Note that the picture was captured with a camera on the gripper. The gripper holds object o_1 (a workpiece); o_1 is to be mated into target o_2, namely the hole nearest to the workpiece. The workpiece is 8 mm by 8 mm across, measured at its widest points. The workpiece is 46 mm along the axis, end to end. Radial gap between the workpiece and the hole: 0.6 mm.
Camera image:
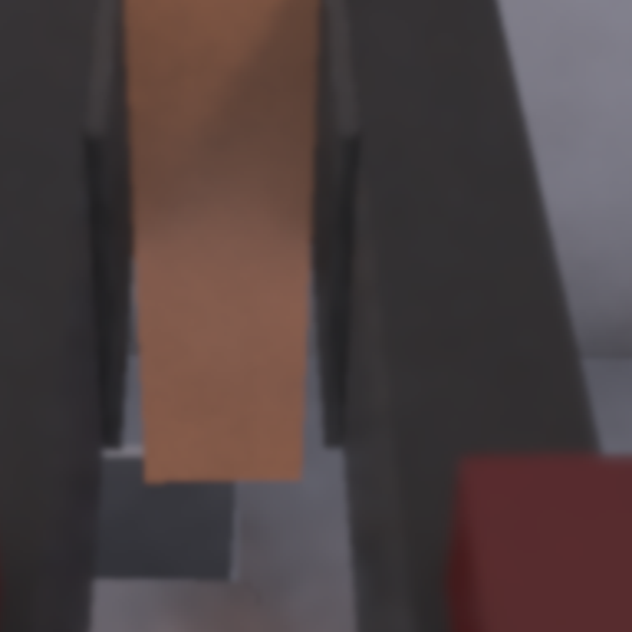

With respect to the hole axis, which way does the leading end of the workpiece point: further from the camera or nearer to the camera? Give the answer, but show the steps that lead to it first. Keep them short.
Leading end at (223, 423)
20 mm back along its center line: (222, 123)
If it were straight, that would be at (211, 111)
The difference has a component of 11.4 px nearer to the camera
At about 12.11 px/mm, that's 11.4 / 12.11 = 0.9 mm
Its tail end leans asin(0.9 / 20) = 3° that way, so its leading end points further from the camera
Final answer: further
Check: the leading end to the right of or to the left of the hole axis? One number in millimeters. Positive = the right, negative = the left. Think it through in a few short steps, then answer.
Leading end at (223, 423), hole at (151, 510)
Gap along the axis ≈ 6.8 mm
Pushed straight in, it lands at (226, 512)
Its miss has a component of 74.9 px to the right
Scale that way ≈ 18.11 px/mm
Offset = 74.9 / 18.11 = 4.1 mm
Final answer: 4.1
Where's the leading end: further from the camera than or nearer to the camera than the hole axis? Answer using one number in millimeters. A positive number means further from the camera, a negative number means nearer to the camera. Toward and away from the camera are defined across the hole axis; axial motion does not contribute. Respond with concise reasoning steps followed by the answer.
Leading end at (223, 423), hole at (151, 510)
Gap along the axis ≈ 6.8 mm
Pushed straight in, it lands at (226, 512)
Its miss has a component of 7.3 px nearer to the camera
Scale that way ≈ 13.47 px/mm
Offset = 7.3 / 13.47 = 0.5 mm
Final answer: -0.5
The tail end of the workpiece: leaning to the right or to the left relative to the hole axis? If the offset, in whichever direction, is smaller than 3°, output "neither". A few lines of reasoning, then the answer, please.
Leading end at (223, 423)
20 mm back along its center line: (222, 123)
If it were straight, that would be at (211, 111)
The difference has a component of 9.6 px to the right
At about 21.45 px/mm, that's 9.6 / 21.45 = 0.4 mm
Its tail end leans asin(0.4 / 20) = 1° that way, so its leading end points to the left
Final answer: neither
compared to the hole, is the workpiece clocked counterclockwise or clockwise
counterclockwise
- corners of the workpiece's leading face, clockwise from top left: (149, 369), (296, 368), (301, 480), (144, 481)
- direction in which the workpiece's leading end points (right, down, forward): [-0.02, 0.80, 0.60]
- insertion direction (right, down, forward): [0.01, 0.83, 0.56]
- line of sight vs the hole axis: 43°
